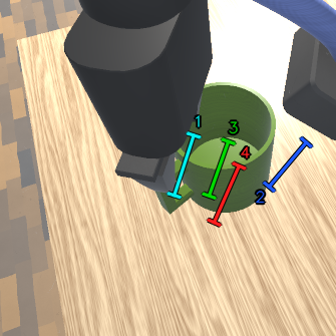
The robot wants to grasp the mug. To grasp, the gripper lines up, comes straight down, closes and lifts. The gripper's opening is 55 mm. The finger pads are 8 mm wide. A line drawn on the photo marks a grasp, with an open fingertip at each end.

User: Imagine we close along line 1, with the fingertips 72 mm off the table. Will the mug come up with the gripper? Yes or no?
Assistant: Yes
